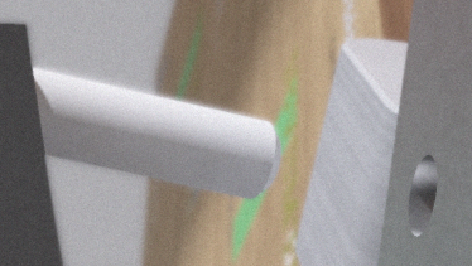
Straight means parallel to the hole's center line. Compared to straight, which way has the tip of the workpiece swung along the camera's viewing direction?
Away from the camera
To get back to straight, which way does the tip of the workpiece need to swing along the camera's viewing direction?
Toward the camera
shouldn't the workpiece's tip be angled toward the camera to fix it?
yes
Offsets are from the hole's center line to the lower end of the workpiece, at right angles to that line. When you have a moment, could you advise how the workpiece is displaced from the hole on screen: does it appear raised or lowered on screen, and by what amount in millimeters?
Raised, 1.3 mm
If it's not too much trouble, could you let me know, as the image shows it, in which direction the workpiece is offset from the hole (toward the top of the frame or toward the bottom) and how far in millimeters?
Toward the top of the frame, 1.3 mm
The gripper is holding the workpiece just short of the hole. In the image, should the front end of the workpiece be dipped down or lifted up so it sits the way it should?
up
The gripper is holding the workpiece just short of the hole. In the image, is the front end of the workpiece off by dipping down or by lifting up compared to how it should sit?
down
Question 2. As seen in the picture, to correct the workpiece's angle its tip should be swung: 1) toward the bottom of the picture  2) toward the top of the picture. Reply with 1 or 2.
2
